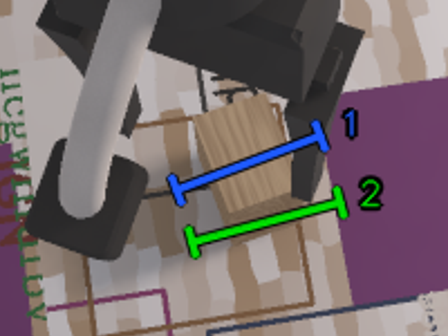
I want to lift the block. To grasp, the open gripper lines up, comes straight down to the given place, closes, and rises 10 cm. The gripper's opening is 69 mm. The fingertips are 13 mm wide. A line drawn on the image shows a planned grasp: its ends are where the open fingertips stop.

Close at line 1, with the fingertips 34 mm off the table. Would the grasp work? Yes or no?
Yes
